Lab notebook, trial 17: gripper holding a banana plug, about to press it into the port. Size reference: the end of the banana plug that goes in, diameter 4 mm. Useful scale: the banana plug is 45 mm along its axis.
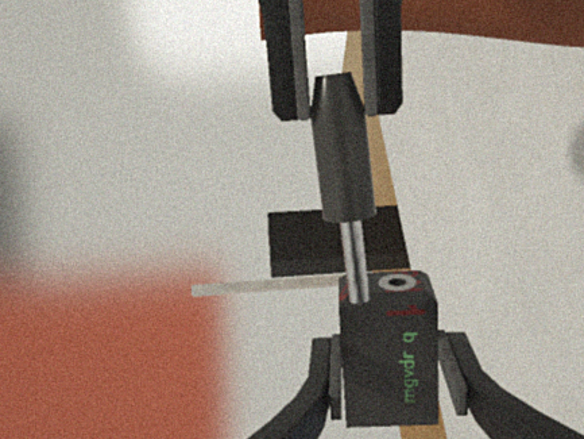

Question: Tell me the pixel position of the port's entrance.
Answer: (397, 282)

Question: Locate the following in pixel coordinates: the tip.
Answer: (359, 302)

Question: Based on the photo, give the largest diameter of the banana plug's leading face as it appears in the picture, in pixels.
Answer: 14

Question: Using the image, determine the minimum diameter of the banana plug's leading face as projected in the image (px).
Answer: 6

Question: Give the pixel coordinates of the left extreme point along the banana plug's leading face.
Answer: (353, 302)

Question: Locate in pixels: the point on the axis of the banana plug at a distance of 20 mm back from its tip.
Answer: (348, 205)

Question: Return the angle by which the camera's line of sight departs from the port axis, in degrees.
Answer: 64

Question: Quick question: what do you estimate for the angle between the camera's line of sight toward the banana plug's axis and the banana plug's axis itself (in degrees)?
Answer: 67

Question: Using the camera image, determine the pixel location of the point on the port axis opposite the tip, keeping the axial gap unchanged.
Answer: (396, 265)

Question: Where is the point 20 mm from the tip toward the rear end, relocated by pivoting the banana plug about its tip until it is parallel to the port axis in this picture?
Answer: (355, 207)

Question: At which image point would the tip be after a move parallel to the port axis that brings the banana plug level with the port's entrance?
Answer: (360, 320)

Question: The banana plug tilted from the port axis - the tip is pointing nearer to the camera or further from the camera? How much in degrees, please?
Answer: 5° nearer

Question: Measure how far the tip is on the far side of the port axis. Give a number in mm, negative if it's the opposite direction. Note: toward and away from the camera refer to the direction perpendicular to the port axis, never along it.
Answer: -17.0

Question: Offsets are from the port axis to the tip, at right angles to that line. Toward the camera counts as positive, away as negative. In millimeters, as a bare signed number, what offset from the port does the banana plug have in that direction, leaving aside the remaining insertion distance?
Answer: 17.0

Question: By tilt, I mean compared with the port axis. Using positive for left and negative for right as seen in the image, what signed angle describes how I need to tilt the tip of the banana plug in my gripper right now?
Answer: 4°

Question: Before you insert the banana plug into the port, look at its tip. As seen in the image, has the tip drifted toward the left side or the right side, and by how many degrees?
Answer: The right side, 4 degrees
